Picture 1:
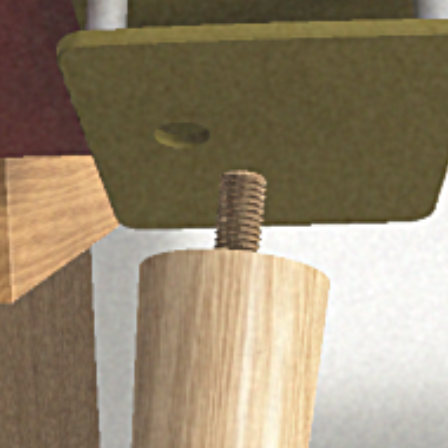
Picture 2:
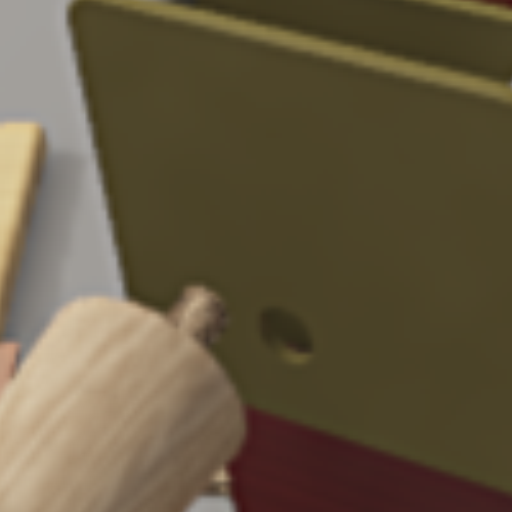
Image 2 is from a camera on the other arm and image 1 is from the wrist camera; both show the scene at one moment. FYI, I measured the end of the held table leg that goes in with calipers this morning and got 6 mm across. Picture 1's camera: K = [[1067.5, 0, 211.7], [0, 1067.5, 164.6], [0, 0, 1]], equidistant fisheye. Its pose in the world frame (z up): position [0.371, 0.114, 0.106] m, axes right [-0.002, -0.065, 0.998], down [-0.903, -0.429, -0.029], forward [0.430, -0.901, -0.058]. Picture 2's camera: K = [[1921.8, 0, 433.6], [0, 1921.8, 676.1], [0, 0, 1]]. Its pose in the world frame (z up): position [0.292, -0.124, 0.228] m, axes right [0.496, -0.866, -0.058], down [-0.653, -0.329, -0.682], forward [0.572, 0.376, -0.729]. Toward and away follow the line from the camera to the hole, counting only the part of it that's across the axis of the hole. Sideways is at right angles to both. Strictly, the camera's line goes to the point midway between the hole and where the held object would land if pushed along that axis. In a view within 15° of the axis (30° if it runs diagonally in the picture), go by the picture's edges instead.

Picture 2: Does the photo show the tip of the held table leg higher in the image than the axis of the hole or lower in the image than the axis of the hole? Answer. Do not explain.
Higher

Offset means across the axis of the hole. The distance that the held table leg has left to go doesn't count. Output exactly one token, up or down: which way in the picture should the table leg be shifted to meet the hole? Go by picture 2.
down

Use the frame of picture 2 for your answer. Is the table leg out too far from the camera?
No

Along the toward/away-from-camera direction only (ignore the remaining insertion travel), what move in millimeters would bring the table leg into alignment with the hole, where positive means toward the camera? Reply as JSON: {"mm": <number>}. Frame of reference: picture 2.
{"mm": -3.6}

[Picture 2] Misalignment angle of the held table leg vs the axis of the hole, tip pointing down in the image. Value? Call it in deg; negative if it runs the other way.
-6.7

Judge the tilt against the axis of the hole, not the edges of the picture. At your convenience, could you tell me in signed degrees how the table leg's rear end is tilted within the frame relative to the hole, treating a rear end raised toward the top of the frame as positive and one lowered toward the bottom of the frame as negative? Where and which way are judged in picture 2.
-6.7°
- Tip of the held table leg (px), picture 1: (243, 178)
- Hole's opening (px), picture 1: (182, 135)
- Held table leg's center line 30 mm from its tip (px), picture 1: (222, 413)
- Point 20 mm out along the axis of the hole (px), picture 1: (180, 276)
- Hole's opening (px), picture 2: (285, 335)
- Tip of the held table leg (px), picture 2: (206, 308)
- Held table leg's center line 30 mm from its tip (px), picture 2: (63, 494)
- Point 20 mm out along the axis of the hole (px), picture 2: (186, 435)
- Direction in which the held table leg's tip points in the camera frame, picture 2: [0.43, -0.74, 0.52]
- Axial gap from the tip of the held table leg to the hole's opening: 8.4 mm
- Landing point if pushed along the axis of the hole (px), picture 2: (248, 267)
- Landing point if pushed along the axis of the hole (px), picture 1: (242, 119)

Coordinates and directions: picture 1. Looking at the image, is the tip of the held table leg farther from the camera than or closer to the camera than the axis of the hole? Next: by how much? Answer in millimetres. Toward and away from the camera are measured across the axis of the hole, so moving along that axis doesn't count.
Closer, 4.3 mm

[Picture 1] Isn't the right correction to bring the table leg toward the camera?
No

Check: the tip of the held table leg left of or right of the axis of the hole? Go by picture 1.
Right

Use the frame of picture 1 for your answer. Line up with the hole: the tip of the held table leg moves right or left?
Left
